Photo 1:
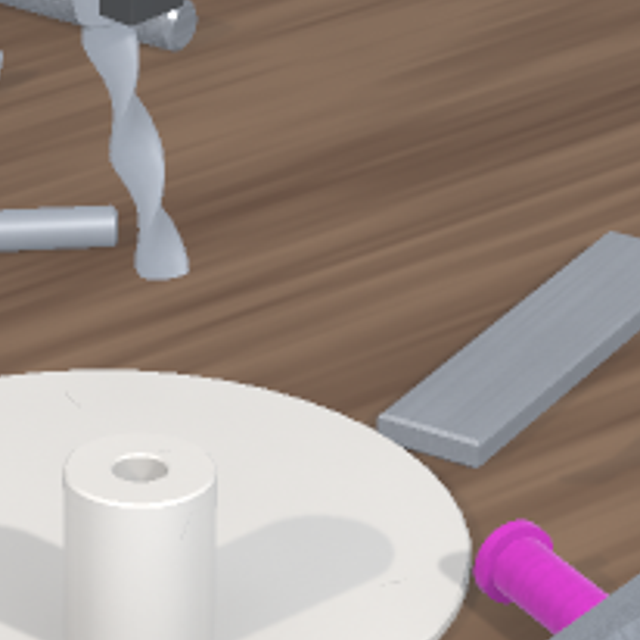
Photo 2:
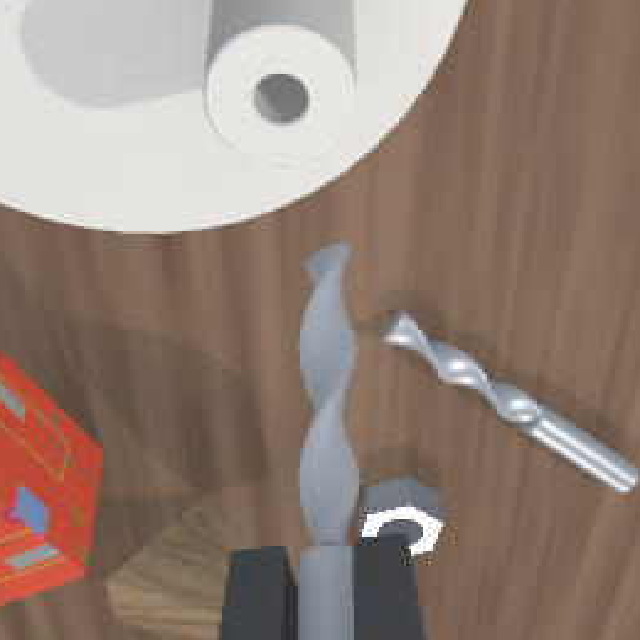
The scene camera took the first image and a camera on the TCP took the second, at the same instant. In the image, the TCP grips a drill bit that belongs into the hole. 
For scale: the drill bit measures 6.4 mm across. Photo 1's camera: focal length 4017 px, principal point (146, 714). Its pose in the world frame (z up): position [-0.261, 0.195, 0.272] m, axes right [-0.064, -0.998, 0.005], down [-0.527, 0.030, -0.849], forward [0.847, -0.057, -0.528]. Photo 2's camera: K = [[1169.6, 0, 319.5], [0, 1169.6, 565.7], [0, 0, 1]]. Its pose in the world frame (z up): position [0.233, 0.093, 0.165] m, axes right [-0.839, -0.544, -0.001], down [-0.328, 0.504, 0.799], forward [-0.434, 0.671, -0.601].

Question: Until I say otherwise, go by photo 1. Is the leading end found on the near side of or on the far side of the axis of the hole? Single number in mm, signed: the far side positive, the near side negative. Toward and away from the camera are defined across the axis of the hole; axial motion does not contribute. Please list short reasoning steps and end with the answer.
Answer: Photo 1: leading end at (163, 272), hole at (139, 467)
Photo 2: leading end at (328, 256), hole at (280, 100)
Let g be the gap along the axis, d the offset away from photo 1's camera, and s the offset to the right in photo 1
s ≈ 2.8 mm
In photo 1 it looks 23.8 mm out along the axis: 0.88 g + 0.48 d = 23.8
In photo 2 it looks 6.1 mm across the axis (right is positive): -0.84 d + 0.55 s = 6.1
Solving: g = 30.0 mm, d = -5.4 mm
Answer: -5.4

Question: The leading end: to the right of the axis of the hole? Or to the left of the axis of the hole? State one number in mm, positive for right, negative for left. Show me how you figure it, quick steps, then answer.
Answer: Leading end at (163, 272), hole at (139, 467)
Gap along the axis ≈ 30.0 mm
Pushed straight in, it lands at (161, 488)
Its miss has a component of 22.2 px right
Scale that way ≈ 7.85 px/mm
Offset = 22.2 / 7.85 = 2.8 mm
Answer: +2.8

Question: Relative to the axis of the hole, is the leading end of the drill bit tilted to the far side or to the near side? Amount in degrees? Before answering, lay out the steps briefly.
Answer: If it were straight, the drill bit would be seen about 64° from end-on
It's seen about 56° from end-on
Its rear end leans 64 - 56 = 8° to the near side, so its leading end points to the far side
Answer: 8 deg to the far side
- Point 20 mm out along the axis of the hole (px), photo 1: (140, 326)
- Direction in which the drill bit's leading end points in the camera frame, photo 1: [0.19, 0.74, 0.64]
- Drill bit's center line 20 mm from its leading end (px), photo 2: (329, 410)
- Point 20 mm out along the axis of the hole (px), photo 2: (276, 195)
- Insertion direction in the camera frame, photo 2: [0.00, -0.80, 0.60]
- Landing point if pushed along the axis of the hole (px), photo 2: (327, 107)

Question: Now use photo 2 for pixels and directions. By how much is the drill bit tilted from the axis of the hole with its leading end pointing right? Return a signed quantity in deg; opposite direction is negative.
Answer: -1

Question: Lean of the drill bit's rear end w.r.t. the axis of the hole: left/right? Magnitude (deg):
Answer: 1 deg right
